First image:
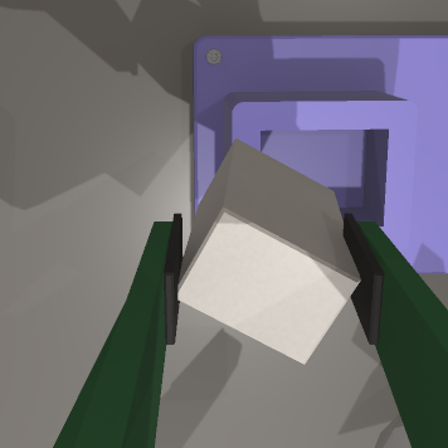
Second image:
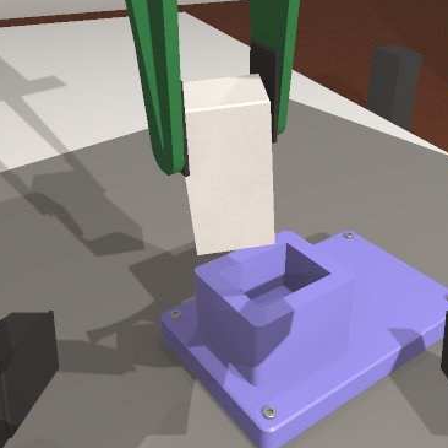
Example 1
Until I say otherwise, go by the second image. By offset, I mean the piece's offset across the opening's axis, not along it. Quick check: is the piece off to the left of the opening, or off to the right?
It's off to the left.
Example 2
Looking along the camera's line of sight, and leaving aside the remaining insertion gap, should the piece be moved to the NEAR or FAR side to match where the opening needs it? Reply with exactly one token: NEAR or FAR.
FAR
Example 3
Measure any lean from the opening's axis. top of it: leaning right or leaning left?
left
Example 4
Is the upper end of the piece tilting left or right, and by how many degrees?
Left, 3.4 degrees
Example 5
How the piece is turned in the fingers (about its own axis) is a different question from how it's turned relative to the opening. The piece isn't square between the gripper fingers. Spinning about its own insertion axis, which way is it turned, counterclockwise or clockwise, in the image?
clockwise
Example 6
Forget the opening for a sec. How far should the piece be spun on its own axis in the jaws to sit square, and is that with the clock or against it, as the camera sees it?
28.2 degrees against the clock
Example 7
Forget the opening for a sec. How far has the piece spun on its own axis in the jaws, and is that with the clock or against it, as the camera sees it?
28.2 degrees with the clock
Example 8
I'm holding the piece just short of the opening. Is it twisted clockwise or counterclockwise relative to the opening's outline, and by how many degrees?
Clockwise, 28.3 degrees.
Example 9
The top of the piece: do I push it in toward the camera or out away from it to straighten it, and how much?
Out away from the camera, 7.7 degrees
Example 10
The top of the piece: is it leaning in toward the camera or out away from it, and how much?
In toward the camera, 7.7 degrees
